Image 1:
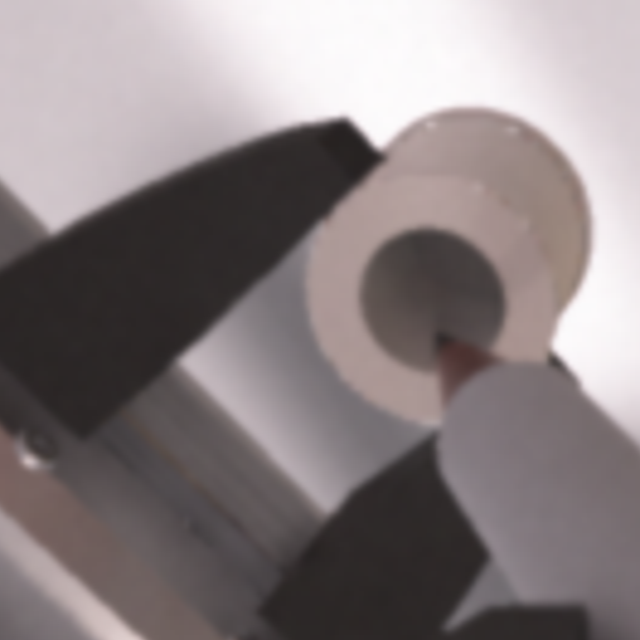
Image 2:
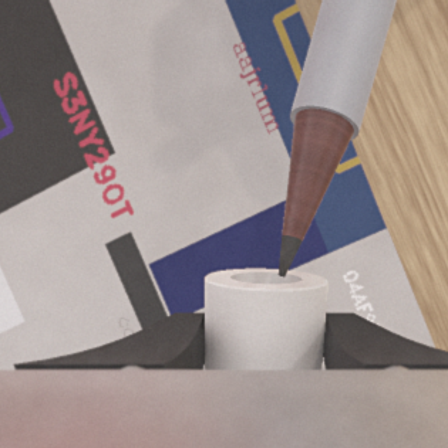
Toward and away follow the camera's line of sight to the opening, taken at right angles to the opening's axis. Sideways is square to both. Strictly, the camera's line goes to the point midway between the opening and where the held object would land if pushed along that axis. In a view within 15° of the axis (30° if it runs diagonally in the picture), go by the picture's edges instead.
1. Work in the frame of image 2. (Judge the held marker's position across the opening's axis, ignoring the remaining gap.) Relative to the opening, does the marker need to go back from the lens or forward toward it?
Back from the lens, 2.0 mm.
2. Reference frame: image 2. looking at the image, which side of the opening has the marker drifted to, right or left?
right
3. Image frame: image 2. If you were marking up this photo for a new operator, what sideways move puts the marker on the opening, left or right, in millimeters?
Left, 3.4 mm
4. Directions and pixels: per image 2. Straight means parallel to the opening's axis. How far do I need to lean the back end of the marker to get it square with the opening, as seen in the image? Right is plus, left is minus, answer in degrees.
-14°
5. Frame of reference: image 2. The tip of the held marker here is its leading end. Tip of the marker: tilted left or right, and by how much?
Left by 14°
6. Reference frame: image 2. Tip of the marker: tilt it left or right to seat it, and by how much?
Right by 14°
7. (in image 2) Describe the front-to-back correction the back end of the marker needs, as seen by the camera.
Leaning toward the camera
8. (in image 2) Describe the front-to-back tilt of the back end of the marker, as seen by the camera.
Leaning away from the camera
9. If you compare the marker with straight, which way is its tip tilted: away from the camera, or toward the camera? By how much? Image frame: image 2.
Toward the camera, 16 degrees
